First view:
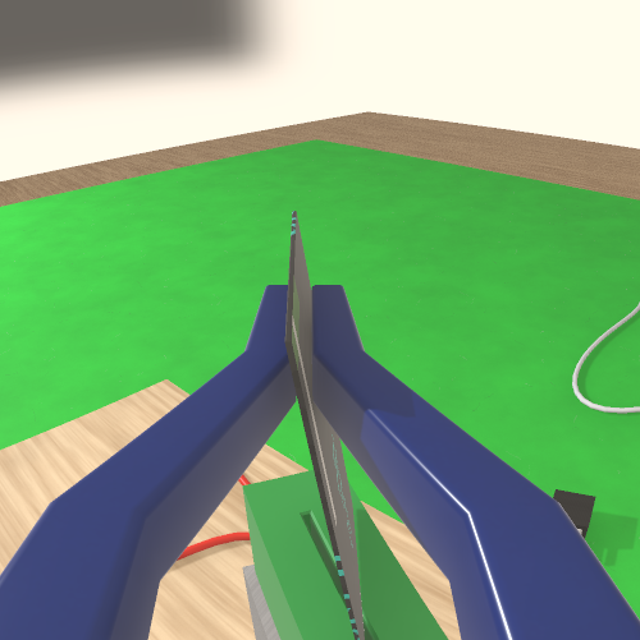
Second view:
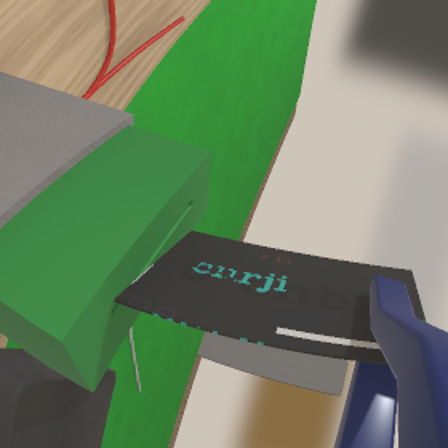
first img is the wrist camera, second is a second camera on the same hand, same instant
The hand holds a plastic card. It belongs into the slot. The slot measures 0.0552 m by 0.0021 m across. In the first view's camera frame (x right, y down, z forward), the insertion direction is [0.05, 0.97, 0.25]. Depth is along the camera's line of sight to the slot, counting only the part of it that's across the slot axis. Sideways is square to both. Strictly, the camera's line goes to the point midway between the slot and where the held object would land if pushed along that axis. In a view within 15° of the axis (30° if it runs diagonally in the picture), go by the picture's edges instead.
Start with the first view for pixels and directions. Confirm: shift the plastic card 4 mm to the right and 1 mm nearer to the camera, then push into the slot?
Not yet. That move goes the wrong way. Swing the plastic card's tail end 7 degrees to the right, pivoting on its tip. Twist it 18 degrees anticlockwise, as seen from its tail end. Move the plastic card 4 mm to the left and 1 mm nearer to the camera. Then slide it straight in.
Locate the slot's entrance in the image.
[342, 584]
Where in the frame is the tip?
[357, 579]
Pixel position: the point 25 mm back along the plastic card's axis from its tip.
[343, 513]
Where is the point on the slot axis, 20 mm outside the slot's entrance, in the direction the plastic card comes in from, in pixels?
[340, 531]
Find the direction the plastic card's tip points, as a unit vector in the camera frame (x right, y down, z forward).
[0.17, 0.95, 0.26]
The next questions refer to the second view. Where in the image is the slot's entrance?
[156, 250]
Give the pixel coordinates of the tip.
[158, 260]
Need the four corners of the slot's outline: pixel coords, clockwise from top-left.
[191, 201], [191, 205], [114, 314], [113, 310]
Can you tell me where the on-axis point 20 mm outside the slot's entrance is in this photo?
[212, 271]
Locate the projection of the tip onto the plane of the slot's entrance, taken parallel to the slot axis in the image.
[156, 259]
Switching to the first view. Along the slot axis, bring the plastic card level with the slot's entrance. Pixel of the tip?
[357, 581]
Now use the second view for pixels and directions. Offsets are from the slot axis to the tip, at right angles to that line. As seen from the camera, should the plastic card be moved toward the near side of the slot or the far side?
near
